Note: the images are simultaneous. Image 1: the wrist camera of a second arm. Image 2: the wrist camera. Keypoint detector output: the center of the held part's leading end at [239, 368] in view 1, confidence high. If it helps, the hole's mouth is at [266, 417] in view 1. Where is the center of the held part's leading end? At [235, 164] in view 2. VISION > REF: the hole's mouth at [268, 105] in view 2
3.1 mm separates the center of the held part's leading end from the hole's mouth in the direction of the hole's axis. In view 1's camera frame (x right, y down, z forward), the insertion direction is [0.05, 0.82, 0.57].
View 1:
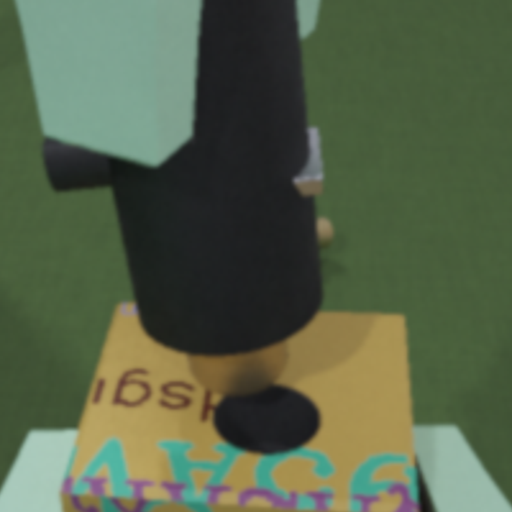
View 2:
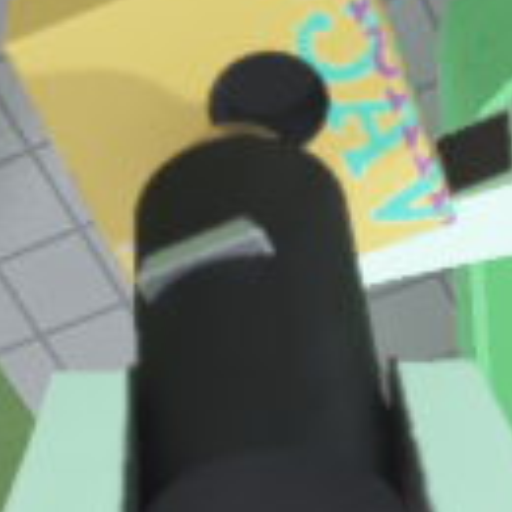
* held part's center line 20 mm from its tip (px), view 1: [219, 232]

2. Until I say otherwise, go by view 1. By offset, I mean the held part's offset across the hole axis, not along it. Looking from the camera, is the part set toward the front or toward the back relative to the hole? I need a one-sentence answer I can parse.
It is set toward the back.

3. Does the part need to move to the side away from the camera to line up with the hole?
No

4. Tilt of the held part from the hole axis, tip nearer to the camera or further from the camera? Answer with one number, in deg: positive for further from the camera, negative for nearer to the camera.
-2

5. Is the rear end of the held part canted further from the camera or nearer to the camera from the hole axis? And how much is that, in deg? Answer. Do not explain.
2° further
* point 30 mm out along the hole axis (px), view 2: [285, 254]
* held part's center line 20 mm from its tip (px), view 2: [247, 282]
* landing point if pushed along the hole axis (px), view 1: [239, 387]
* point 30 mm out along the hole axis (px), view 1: [268, 207]
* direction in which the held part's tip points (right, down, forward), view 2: [0.00, -0.59, 0.81]
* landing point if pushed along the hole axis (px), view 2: [234, 150]

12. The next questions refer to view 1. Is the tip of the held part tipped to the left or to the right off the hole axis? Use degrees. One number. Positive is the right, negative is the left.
6

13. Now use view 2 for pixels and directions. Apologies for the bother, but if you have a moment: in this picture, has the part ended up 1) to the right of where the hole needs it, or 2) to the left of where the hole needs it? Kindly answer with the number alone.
2

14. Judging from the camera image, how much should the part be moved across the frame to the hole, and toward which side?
4 mm toward the right
